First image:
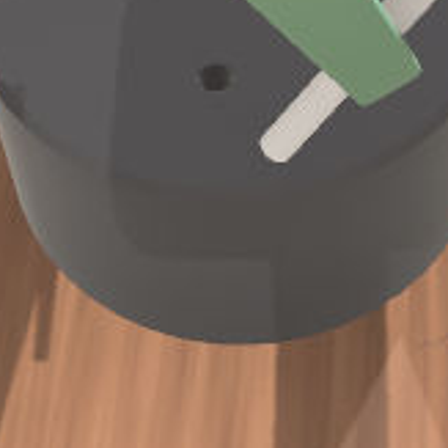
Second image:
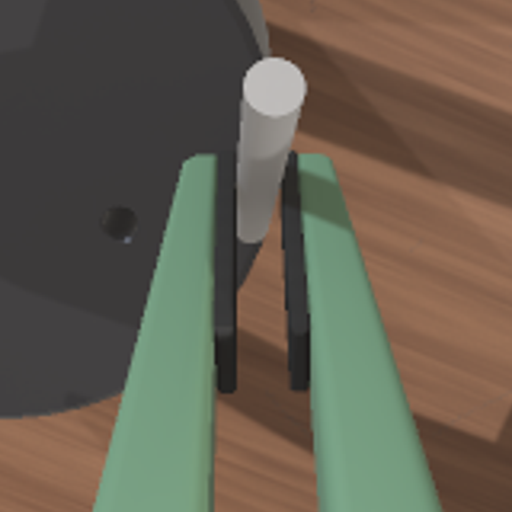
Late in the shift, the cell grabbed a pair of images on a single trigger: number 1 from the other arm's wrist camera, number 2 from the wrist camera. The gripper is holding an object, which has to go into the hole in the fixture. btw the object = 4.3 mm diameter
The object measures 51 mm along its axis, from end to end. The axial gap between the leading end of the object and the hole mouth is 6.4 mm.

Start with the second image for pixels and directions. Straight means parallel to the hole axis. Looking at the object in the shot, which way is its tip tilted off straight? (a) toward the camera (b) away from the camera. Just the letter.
b
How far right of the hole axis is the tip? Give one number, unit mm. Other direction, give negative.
16
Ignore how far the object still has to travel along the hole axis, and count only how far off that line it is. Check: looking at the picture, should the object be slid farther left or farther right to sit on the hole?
Farther left
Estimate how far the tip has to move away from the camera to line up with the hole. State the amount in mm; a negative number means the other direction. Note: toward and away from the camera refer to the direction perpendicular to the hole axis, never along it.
6
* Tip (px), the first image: [275, 148]
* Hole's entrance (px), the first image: [215, 77]
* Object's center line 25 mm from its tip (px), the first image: [386, 25]
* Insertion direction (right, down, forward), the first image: [-0.01, 0.64, 0.77]
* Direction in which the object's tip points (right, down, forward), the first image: [-0.54, 0.65, 0.53]
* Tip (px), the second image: [250, 225]
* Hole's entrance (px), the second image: [120, 224]
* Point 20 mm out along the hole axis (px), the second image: [94, 298]
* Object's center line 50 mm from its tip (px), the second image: [273, 90]
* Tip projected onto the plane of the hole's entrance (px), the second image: [250, 205]
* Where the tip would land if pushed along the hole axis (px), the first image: [275, 174]
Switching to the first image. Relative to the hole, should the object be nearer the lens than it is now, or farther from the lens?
Farther
